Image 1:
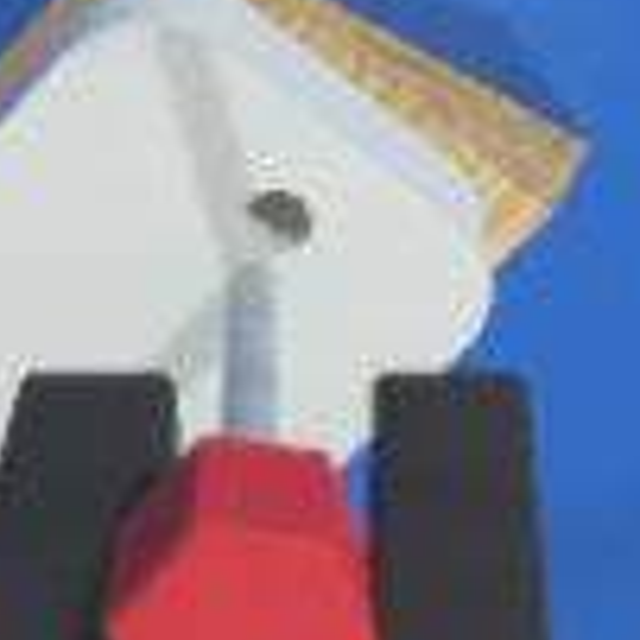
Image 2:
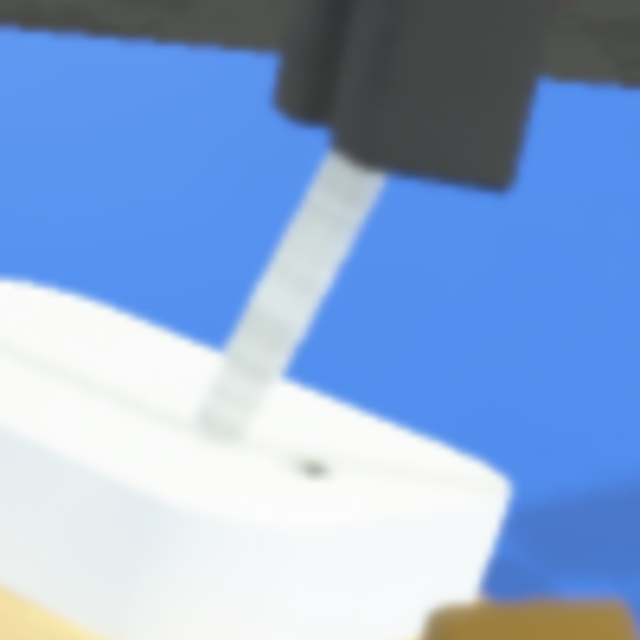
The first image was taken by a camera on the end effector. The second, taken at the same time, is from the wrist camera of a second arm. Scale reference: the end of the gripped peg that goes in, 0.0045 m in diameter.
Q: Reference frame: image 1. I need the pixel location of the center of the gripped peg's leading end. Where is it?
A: (253,288)

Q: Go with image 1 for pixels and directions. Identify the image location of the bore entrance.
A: (276,221)

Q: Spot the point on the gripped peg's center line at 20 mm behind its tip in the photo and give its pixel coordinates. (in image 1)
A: (249,401)

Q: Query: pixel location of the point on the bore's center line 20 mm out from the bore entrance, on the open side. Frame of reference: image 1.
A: (261,374)

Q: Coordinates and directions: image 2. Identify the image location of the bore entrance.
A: (299,465)

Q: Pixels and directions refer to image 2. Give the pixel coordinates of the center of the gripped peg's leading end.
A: (216,431)

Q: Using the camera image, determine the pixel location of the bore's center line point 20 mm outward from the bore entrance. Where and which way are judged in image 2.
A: (378,200)

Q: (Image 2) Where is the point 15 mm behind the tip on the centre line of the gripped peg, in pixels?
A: (312,251)

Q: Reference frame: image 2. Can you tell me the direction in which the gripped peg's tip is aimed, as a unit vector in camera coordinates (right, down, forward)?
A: [-0.45, 0.81, 0.39]

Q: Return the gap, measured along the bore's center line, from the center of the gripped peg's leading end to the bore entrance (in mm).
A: 1 mm

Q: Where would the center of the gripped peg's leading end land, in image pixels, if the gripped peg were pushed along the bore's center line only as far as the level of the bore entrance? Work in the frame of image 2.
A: (214,438)

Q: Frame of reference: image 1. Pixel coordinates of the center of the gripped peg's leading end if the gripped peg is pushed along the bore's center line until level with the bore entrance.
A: (253,284)

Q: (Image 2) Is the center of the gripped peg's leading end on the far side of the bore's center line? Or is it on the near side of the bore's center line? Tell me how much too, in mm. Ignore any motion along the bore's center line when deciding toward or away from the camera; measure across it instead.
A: Far side, 1 mm

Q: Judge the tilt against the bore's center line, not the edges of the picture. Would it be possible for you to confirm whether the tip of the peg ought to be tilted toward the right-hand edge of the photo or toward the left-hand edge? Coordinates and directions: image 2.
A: It ought to be tilted toward the right-hand edge.

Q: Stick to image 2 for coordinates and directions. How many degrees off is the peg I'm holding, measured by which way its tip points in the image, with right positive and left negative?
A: -12°

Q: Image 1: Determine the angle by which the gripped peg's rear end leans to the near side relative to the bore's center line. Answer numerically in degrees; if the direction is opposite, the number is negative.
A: 12

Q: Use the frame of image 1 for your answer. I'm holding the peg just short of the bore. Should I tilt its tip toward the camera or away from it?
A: Toward the camera.
